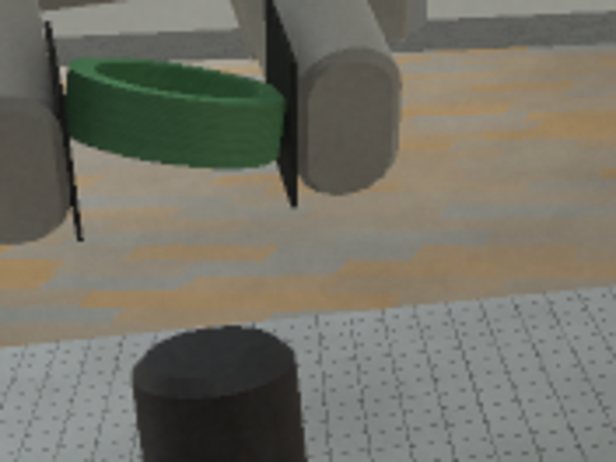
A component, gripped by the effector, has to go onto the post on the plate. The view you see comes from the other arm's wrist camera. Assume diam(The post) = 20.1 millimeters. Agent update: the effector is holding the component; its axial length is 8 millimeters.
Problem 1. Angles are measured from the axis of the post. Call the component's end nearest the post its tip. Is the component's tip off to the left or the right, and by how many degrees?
The left, 15°
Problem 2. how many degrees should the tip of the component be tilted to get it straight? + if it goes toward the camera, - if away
-2°
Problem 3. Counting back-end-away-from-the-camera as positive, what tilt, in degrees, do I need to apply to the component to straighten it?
-2 degrees
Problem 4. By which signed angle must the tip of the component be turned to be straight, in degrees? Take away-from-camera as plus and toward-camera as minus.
+2°
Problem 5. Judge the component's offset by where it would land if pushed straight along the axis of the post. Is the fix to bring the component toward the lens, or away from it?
Toward the lens, 11 mm.
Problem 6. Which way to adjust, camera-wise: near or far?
Near.
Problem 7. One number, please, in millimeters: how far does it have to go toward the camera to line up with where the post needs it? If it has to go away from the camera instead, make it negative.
+11 mm
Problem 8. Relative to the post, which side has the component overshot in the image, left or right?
Left
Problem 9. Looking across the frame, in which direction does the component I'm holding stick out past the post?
To the left.
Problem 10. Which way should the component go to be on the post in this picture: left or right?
right
